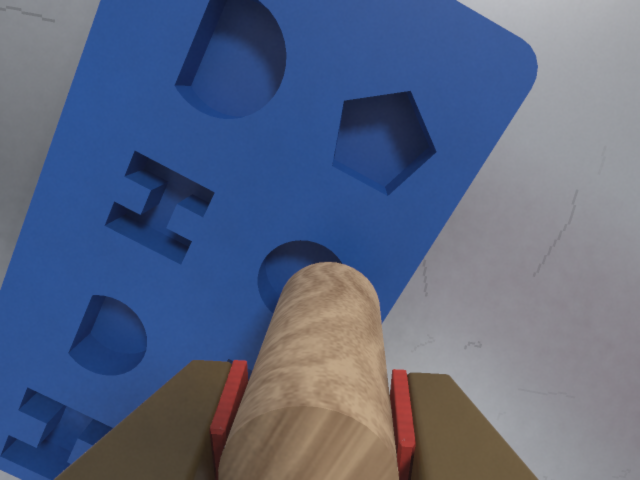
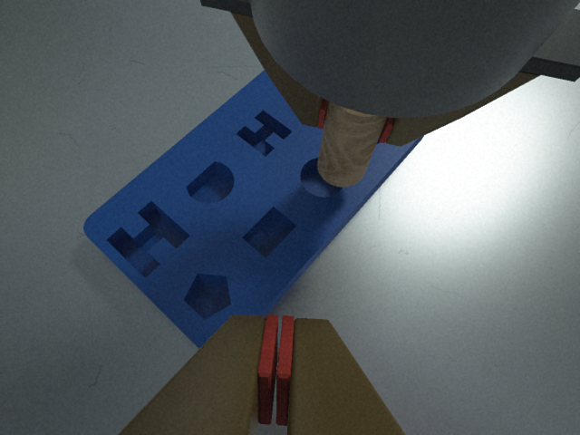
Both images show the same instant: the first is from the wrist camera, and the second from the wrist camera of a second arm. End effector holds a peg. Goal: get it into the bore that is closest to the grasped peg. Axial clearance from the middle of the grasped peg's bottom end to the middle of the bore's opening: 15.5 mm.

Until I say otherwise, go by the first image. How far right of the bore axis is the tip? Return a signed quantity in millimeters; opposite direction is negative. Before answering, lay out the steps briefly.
Tip at (328, 309), bore at (302, 283)
Gap along the axis ≈ 15.5 mm
Pushed straight in, it lands at (331, 286)
Its miss has a component of 29.3 px right
Scale that way ≈ 3.62 px/mm
Offset = 29.3 / 3.62 = 8.1 mm
Final answer: 8.1

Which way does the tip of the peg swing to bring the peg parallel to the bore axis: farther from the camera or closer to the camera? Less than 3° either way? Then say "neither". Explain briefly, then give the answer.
If it were straight, the peg would be seen about 25° from end-on
It's seen about 25° from end-on
Its rear end leans 25 - 25 = 0°
Final answer: neither

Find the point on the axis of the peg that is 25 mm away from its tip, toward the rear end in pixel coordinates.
(322, 363)

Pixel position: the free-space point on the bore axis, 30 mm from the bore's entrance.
(288, 334)

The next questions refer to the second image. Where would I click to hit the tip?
(341, 165)

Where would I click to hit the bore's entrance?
(322, 176)

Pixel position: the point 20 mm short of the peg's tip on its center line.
(347, 143)

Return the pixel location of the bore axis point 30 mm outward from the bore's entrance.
(329, 146)

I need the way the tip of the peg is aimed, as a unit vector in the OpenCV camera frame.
[-0.02, 0.42, 0.91]

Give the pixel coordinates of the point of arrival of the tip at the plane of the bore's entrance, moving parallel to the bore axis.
(337, 180)
